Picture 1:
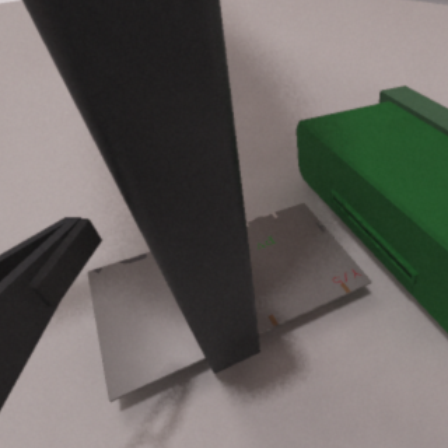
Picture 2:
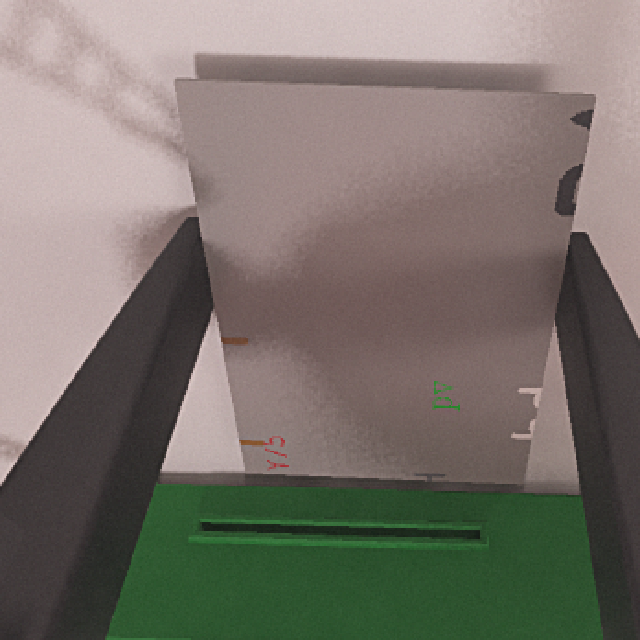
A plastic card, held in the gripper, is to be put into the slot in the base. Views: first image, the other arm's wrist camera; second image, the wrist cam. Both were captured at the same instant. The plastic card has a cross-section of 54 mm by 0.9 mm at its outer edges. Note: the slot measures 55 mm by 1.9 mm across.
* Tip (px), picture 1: (334, 238)
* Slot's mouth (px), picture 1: (366, 232)
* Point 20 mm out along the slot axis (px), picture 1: (322, 249)
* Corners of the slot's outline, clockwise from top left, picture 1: (332, 195), (410, 274), (409, 278), (332, 199)
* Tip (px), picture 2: (384, 477)
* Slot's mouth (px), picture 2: (340, 529)
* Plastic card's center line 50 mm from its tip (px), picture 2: (384, 290)
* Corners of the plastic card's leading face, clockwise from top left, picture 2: (253, 470), (515, 480), (516, 484), (252, 474)
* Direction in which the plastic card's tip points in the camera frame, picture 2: [-0.03, 0.79, 0.61]
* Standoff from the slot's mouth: 10 mm
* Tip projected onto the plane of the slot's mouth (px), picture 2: (384, 505)
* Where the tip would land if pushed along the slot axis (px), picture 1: (354, 231)
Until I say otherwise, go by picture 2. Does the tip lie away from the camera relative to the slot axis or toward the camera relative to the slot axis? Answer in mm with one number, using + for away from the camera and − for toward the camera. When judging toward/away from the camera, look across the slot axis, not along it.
5
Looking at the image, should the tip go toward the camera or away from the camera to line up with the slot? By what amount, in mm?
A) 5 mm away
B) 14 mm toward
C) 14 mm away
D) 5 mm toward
D
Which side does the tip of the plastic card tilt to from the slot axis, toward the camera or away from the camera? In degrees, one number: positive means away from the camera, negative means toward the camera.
0
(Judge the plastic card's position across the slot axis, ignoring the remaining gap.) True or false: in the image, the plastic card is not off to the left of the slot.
True
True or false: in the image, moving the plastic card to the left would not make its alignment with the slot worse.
True
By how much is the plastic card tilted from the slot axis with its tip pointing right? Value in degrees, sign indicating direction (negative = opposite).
0
